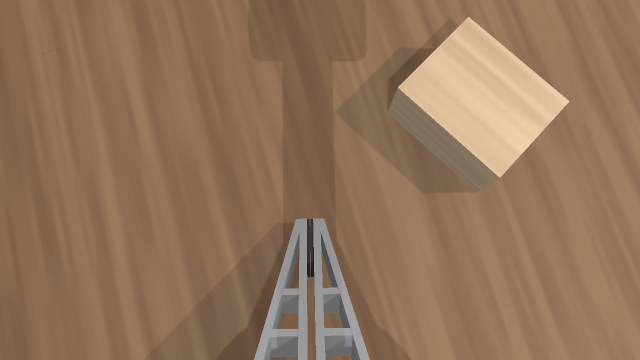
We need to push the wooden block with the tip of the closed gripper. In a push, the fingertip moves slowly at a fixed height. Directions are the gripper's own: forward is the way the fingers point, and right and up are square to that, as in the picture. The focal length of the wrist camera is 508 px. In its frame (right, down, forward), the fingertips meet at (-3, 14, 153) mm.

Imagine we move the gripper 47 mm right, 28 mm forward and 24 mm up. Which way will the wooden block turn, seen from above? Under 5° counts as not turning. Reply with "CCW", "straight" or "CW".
CW
